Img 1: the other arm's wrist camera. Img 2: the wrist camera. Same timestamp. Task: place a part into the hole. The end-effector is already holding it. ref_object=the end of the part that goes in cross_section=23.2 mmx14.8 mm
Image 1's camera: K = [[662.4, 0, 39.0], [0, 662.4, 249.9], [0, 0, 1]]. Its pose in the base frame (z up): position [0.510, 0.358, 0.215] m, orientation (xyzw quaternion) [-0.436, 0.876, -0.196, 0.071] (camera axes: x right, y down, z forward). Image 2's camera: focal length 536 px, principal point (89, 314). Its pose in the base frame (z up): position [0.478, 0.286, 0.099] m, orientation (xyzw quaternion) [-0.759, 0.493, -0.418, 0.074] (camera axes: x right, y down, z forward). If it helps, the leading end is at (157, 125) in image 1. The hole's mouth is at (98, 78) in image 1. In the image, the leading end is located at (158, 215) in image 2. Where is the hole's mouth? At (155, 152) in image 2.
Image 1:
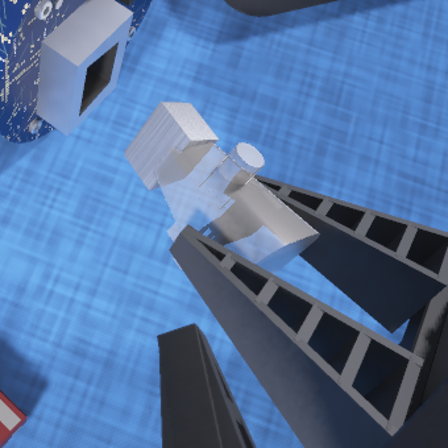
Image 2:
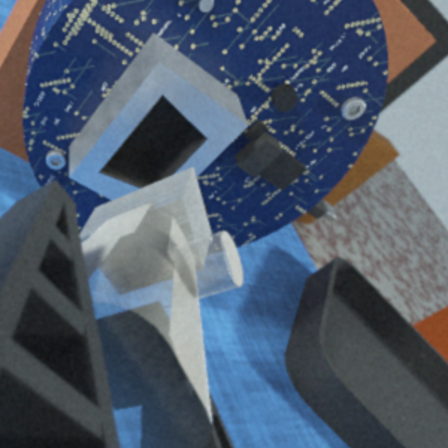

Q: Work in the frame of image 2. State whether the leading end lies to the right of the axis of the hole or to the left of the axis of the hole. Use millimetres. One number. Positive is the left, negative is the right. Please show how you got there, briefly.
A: Leading end at (158, 215), hole at (155, 152)
Gap along the axis ≈ 24.8 mm
Pushed straight in, it lands at (148, 148)
Its miss has a component of 5.9 px to the left
Scale that way ≈ 4.12 px/mm
Offset = 5.9 / 4.12 = 1.4 mm
Final answer: 1.4

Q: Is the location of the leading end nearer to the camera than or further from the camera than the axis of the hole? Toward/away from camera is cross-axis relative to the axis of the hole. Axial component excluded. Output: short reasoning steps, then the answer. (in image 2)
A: Image 2: leading end at (158, 215), hole at (155, 152)
Image 1: leading end at (157, 125), hole at (98, 78)
Let g be the gap along the axis, d the offset away from image 2's camera, and s the offset to the right in image 2
s ≈ -1.4 mm
In image 2 it looks 13.1 mm out along the axis: 0.58 g + 0.82 d + 0.01 s = 13.1
In image 1 it looks 23.3 mm out along the axis: 0.95 g + 0.3 d - 0.06 s = 23.3
Solving: g = 25.0 mm, d = -1.7 mm
Final answer: nearer

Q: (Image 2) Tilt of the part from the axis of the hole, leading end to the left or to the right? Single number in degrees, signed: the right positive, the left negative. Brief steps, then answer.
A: Leading end at (158, 215)
30 mm back along its center line: (127, 294)
If it were straight, that would be at (174, 325)
The difference has a component of 40.2 px to the left
At about 5.65 px/mm, that's 40.2 / 5.65 = 7.1 mm
Its back end leans asin(7.1 / 30) = 14° that way, so its leading end points to the right
Final answer: 14

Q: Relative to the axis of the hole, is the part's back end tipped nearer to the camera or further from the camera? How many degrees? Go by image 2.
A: nearer, 16 deg

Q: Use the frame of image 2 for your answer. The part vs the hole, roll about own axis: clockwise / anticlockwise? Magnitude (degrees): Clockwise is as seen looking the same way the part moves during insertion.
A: clockwise, 24 deg

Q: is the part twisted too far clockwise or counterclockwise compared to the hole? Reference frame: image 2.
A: clockwise
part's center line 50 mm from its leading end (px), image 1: (253, 253)
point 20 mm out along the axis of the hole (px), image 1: (148, 112)
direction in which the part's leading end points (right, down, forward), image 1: [-0.48, -0.80, 0.35]
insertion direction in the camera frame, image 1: [-0.77, -0.60, 0.23]
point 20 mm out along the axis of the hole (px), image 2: (163, 205)
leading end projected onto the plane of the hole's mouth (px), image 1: (94, 81)

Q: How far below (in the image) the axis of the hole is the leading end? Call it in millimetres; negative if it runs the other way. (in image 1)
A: 1.7

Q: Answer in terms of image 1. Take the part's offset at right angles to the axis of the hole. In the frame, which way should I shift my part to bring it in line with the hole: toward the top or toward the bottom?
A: top

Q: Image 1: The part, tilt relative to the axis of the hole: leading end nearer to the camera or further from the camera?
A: further
